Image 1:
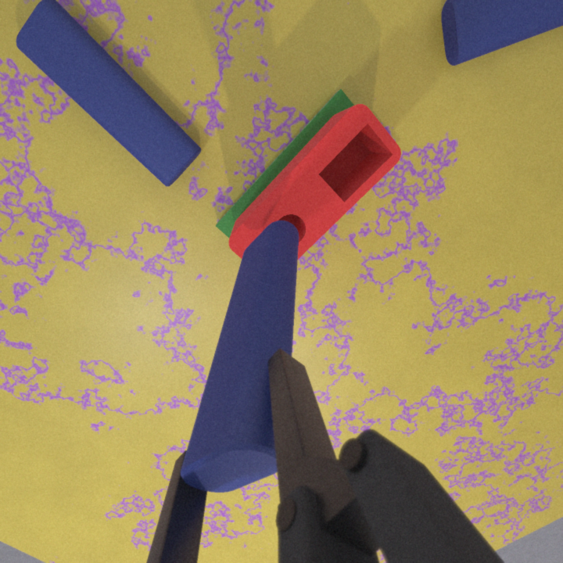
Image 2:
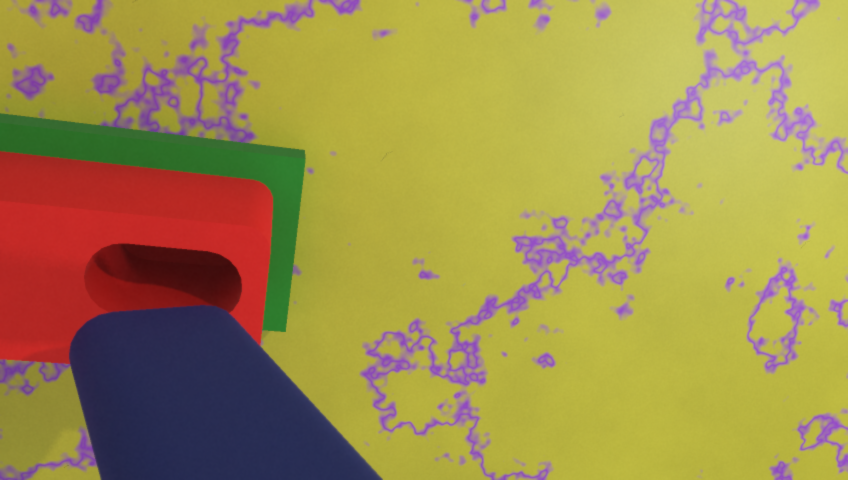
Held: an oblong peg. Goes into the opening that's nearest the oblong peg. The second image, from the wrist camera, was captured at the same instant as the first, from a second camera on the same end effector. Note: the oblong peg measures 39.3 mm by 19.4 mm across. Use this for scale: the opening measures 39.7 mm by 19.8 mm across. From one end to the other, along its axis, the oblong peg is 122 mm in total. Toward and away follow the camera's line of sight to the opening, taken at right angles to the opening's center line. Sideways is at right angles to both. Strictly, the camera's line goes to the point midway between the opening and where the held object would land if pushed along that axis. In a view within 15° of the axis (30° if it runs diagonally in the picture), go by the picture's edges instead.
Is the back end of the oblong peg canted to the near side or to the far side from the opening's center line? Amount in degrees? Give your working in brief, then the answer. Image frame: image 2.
Tip at [158, 346]
50 mm back along its center line: [206, 429]
If it were straight, that would be at [118, 460]
The difference has a component of 45.9 px to the near side
At about 4.94 px/mm, that's 45.9 / 4.94 = 9.3 mm
Its back end leans asin(9.3 / 50) = 11° that way, so its tip points to the far side
=> near side, 11 degrees
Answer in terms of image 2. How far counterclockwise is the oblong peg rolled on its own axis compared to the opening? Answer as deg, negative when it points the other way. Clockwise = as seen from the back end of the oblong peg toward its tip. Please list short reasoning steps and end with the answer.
Across its tip, its midline runs from [75, 354] to [234, 339]
Matched to the opening, that would run from [75, 349] to [234, 343]
So it's rolled about 4° counterclockwise
=> 4
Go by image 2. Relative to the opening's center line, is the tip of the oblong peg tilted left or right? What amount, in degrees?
left, 15 degrees
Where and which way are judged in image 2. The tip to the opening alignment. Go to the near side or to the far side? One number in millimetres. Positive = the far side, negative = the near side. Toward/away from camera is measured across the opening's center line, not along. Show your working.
Image 2: tip at [158, 346], opening at [164, 283]
Image 1: tip at [270, 245], opening at [279, 240]
Let g be the gap along the axis, d the offset away from image 2's camera, and s the offset to the right in image 2
s ≈ 3.9 mm
In image 2 it looks 14.4 mm out along the axis: 0.36 g + 0.93 d - 0.02 s = 14.4
In image 1 it looks 1.8 mm out along the axis: 0.26 g - 0.91 d + 0.33 s = 1.8
Solving: g = 24.0 mm, d = 6.3 mm
=> -6.3
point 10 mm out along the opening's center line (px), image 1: [280, 244]
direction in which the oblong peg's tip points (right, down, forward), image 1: [0.07, -0.63, 0.78]
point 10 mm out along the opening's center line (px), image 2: [158, 297]
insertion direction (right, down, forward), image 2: [-0.15, -0.29, 0.94]
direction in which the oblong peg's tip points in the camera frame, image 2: [-0.45, -0.20, 0.87]
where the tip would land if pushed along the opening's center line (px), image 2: [171, 309]
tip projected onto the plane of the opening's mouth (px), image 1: [269, 235]
